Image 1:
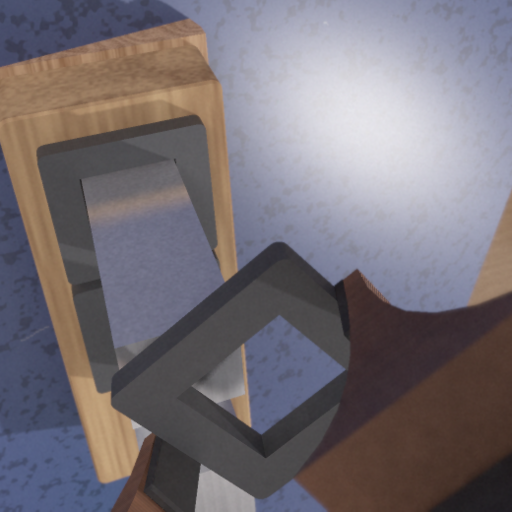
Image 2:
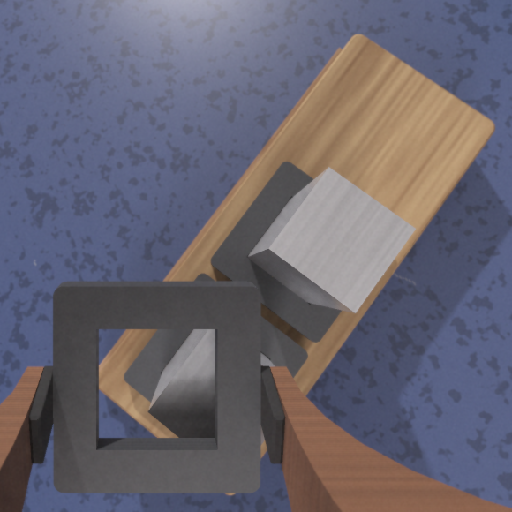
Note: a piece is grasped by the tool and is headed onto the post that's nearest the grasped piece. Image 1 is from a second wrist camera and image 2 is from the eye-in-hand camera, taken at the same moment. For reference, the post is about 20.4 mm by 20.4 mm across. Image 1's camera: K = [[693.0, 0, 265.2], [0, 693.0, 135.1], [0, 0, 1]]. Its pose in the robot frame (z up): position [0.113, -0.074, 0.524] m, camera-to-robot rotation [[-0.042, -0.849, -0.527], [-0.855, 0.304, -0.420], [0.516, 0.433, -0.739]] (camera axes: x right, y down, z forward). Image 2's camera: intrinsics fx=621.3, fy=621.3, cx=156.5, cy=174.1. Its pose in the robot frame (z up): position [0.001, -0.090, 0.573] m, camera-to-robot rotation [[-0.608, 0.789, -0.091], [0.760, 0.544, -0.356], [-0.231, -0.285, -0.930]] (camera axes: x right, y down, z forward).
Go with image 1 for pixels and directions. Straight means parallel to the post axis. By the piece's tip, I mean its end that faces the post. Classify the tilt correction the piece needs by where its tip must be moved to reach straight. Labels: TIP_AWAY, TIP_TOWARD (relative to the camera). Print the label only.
TIP_TOWARD

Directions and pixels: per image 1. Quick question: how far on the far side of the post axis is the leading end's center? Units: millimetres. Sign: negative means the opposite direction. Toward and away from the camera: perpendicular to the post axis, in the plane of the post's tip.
-1.3

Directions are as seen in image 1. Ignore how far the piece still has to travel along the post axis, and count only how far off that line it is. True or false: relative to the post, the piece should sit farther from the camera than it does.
True

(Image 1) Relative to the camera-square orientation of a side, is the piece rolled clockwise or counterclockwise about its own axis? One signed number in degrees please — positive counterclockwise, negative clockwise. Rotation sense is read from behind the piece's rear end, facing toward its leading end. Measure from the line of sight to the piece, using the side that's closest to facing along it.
31.5

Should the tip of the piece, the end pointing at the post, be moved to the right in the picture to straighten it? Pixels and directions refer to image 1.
No
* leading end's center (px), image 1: [267, 368]
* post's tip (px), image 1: [184, 372]
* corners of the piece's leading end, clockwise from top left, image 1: [106, 379], [278, 236], [415, 358], [257, 477]
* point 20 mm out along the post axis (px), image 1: [215, 477]
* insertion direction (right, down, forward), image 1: [-0.32, -0.49, 0.81]
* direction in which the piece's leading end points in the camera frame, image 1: [-0.16, -0.42, 0.89]
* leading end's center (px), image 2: [156, 380]
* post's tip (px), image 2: [222, 402]
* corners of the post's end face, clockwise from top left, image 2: [211, 325], [298, 393], [234, 483], [147, 411]
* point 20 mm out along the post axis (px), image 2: [227, 427]
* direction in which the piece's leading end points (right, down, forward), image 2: [0.00, -0.02, 1.00]
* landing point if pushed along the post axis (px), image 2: [159, 374]
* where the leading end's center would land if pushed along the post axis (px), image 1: [254, 338]

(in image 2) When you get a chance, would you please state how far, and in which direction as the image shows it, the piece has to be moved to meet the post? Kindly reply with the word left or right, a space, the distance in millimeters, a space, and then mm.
right 12.1 mm

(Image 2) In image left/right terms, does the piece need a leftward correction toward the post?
No

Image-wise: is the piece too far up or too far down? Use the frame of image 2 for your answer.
Too far up

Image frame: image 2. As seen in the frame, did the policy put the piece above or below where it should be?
Above

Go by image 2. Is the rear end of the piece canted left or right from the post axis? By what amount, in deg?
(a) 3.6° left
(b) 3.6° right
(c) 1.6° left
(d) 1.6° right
b

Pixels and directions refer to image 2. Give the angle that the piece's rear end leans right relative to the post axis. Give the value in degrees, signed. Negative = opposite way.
3.6
